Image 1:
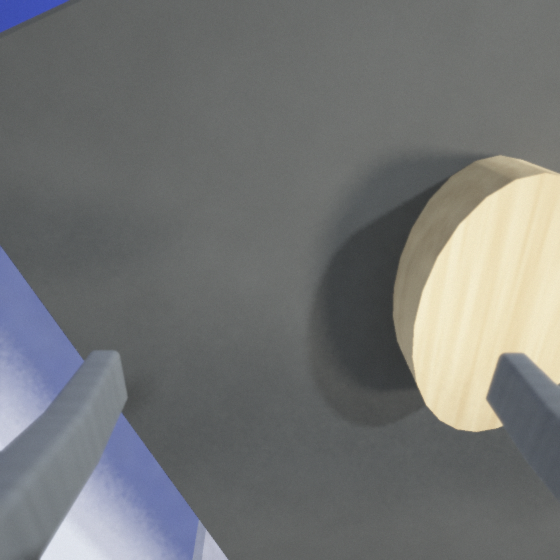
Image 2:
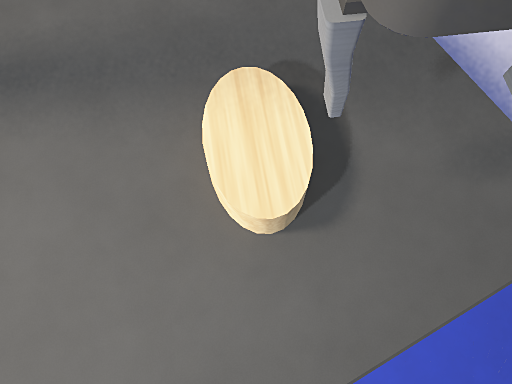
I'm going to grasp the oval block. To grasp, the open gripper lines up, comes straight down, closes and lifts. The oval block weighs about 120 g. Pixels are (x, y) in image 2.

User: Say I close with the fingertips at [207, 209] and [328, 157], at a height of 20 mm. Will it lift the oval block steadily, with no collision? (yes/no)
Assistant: yes
